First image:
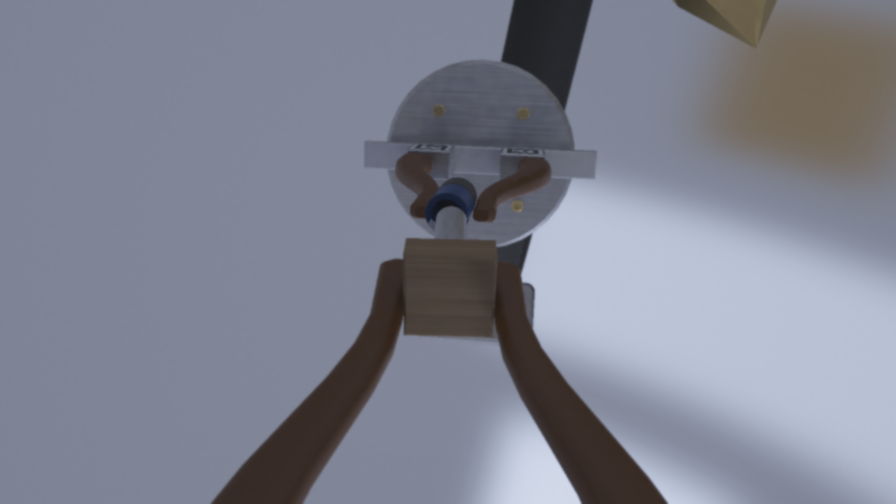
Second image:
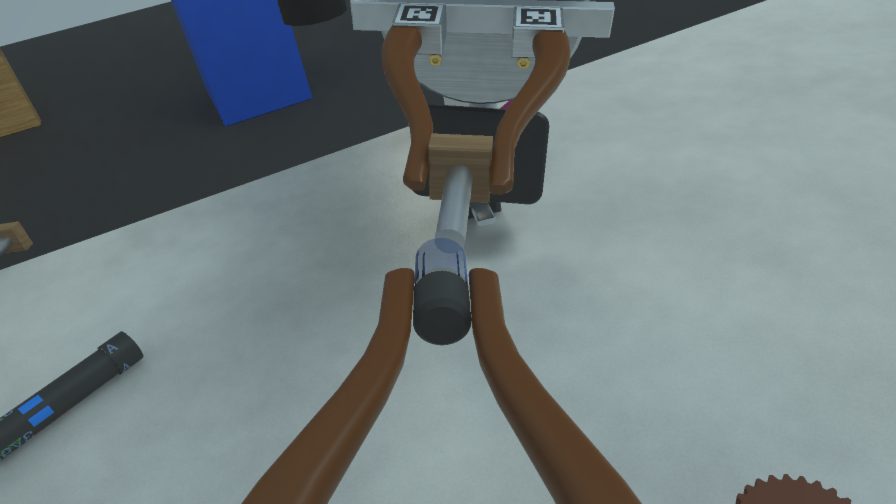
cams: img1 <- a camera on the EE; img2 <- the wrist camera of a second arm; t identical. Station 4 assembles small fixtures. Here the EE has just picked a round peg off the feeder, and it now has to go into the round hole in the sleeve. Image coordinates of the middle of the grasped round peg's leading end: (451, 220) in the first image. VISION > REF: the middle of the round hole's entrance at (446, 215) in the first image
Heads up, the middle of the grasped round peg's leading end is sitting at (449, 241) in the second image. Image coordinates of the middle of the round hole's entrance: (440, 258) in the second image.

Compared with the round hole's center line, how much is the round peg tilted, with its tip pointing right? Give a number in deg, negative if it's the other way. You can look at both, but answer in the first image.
-6
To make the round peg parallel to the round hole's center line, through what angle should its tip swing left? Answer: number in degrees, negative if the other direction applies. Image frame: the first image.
-6
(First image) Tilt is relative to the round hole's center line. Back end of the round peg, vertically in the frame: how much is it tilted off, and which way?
9°, down
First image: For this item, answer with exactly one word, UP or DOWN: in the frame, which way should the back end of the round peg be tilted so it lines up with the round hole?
UP
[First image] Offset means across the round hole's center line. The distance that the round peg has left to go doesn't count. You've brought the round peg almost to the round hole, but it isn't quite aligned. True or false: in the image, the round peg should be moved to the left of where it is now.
True
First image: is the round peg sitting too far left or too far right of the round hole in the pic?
too far right
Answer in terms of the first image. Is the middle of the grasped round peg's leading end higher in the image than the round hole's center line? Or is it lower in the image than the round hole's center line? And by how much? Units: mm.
higher, 0.8 mm
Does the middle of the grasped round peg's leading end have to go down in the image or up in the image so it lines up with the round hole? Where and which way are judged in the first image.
down
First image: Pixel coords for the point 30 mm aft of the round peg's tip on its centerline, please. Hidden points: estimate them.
(449, 282)
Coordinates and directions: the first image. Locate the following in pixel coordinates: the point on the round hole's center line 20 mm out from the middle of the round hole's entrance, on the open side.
(434, 235)
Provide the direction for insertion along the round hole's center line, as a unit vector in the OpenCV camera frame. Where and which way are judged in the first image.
[0.14, -0.27, 0.95]
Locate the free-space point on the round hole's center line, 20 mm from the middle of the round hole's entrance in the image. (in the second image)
(439, 216)
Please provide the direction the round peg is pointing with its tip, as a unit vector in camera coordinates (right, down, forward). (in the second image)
[-0.10, 0.62, -0.78]
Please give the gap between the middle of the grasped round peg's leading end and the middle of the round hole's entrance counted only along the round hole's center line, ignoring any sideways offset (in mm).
9.1 mm
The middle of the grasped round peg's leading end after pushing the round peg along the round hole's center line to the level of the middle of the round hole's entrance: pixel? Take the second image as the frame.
(450, 262)
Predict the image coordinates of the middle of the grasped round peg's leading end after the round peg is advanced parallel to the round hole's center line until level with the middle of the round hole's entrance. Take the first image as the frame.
(455, 212)
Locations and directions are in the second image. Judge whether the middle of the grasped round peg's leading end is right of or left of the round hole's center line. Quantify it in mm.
right, 2.2 mm
